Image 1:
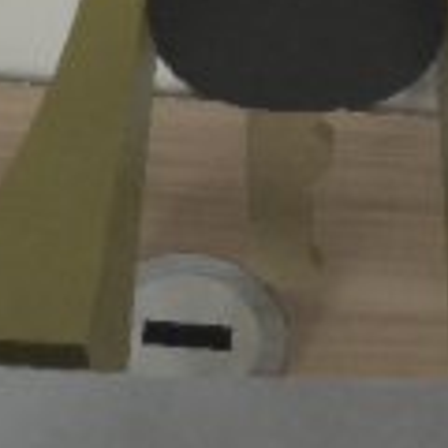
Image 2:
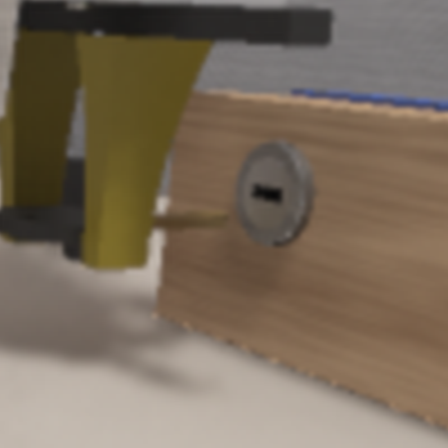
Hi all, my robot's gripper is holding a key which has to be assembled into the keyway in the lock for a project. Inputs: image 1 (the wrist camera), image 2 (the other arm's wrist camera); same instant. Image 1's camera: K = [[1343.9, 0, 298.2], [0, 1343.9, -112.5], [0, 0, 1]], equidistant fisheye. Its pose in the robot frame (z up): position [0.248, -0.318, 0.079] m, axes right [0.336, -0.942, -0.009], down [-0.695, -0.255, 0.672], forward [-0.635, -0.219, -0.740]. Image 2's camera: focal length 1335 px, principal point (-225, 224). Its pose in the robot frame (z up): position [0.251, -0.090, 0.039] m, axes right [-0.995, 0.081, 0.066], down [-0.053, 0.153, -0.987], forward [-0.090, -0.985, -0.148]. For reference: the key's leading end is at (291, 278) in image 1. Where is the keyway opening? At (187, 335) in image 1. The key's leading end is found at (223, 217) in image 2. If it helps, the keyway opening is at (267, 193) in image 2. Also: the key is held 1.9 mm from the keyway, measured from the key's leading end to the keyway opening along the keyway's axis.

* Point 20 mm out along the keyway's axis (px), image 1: (196, 231)
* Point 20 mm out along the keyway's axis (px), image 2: (182, 191)
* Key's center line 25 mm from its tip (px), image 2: (125, 221)
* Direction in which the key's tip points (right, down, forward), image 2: [0.92, -0.03, 0.40]
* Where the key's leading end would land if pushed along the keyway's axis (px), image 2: (230, 218)
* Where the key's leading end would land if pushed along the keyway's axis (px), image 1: (290, 287)
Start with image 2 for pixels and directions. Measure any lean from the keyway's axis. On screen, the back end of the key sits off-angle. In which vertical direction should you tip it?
Up
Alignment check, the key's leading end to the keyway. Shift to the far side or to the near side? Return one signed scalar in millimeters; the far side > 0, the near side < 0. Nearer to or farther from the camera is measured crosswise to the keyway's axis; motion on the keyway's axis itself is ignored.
-11.2
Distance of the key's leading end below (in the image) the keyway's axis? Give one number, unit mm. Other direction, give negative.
5.2
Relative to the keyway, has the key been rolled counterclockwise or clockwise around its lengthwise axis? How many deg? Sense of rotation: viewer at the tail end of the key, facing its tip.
0 degrees
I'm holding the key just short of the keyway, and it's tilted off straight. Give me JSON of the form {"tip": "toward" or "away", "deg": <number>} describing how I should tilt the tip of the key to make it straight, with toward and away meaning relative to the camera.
{"tip": "toward", "deg": 5}
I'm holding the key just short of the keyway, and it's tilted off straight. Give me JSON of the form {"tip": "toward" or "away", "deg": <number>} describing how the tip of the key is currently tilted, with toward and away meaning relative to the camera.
{"tip": "away", "deg": 5}
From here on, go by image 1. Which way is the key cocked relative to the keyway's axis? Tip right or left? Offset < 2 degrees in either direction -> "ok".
Right
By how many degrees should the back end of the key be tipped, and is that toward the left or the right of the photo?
5°, toward the right.
